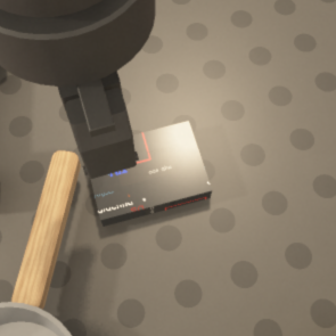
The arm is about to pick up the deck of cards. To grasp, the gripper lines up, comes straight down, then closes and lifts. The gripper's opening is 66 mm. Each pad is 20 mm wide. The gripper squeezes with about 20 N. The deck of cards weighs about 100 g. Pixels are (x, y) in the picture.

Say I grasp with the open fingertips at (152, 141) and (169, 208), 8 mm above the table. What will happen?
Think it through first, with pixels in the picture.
Way in: a finger hits the deck of cards at (138, 134).
Answer: A finger hits the deck of cards on the way in.
